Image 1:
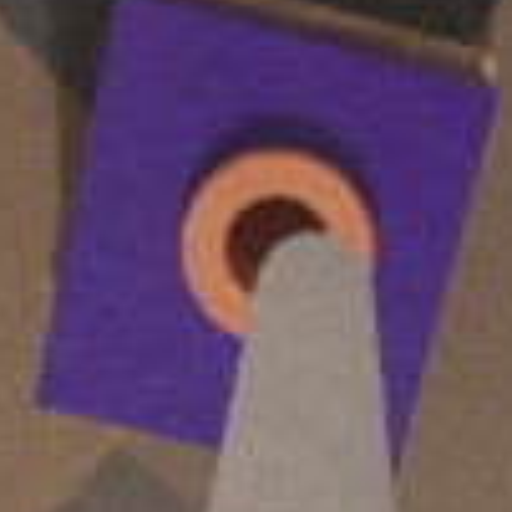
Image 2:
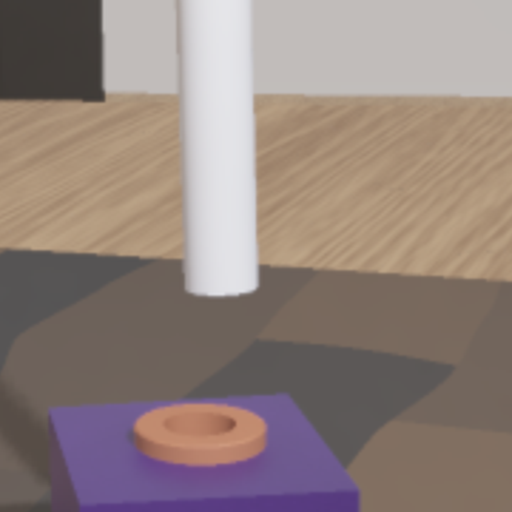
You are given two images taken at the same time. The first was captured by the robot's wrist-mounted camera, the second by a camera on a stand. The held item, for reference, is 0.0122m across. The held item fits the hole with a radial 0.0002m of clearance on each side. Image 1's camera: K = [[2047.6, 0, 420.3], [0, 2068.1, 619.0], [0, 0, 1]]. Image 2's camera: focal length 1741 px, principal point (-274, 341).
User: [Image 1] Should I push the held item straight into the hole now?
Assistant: Not yet. Tilt the held item's tail end 2° down in the image, pivoting on its tip. Move the held item 4 mm left. Then slide it straight in.

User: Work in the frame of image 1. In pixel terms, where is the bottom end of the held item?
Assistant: (314, 291)

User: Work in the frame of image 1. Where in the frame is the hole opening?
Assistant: (278, 250)

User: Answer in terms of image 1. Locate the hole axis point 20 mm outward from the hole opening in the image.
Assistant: (273, 285)

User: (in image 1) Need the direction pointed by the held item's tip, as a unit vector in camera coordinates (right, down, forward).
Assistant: [-0.04, -0.32, 0.95]

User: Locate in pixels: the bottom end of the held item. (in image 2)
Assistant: (220, 286)

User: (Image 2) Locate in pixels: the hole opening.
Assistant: (199, 423)

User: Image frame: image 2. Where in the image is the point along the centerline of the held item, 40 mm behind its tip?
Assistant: (214, 55)

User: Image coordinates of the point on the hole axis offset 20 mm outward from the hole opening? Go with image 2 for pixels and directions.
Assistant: (198, 315)

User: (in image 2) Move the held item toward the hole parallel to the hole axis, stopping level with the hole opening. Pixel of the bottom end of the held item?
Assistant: (221, 419)

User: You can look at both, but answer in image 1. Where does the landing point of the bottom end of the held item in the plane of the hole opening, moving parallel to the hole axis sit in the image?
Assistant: (315, 247)
